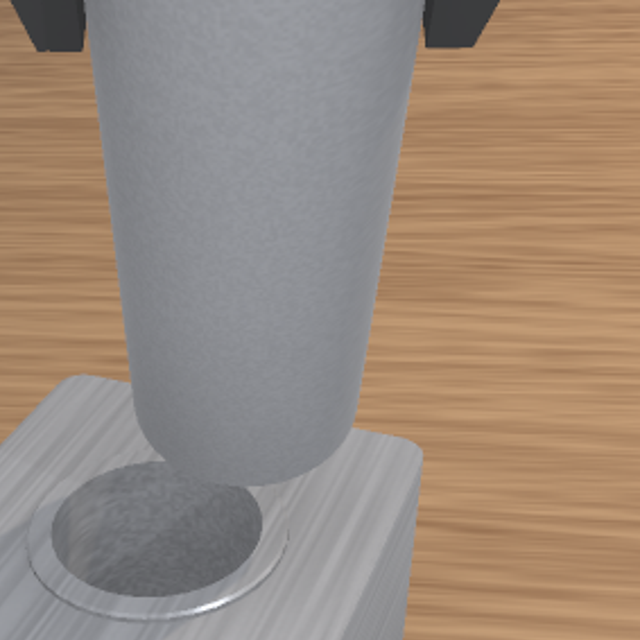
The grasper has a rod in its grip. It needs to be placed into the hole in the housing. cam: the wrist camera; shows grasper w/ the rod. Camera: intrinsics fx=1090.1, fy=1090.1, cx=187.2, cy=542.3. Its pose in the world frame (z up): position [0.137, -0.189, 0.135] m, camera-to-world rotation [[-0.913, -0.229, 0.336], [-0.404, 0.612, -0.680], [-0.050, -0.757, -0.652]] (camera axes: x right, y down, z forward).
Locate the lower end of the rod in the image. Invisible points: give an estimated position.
[245, 403]
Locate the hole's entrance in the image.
[156, 524]
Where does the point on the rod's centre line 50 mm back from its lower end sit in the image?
[252, 44]
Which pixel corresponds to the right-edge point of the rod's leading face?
[339, 398]
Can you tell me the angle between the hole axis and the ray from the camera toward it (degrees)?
50 degrees
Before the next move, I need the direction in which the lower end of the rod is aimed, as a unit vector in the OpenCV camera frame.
[0.03, 0.50, 0.86]
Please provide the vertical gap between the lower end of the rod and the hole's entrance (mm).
15.7 mm
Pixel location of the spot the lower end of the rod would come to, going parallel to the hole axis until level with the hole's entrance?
[246, 501]
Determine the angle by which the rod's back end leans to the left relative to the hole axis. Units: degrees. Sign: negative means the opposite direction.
0
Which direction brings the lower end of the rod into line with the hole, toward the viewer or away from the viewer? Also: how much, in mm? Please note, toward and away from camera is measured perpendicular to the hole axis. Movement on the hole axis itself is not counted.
toward, 3.8 mm
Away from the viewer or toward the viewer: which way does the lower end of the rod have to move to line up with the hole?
toward
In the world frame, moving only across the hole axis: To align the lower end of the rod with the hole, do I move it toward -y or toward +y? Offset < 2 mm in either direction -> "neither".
+y
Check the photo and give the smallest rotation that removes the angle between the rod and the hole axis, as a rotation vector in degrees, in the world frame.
[17, 8, 0]
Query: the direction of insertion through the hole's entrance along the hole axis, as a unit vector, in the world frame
[0.00, 0.00, -1.00]
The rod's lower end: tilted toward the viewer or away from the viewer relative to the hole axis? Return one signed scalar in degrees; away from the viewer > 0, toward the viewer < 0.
19
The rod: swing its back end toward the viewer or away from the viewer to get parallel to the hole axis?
away
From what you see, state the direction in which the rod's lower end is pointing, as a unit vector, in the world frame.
[0.14, -0.29, -0.95]
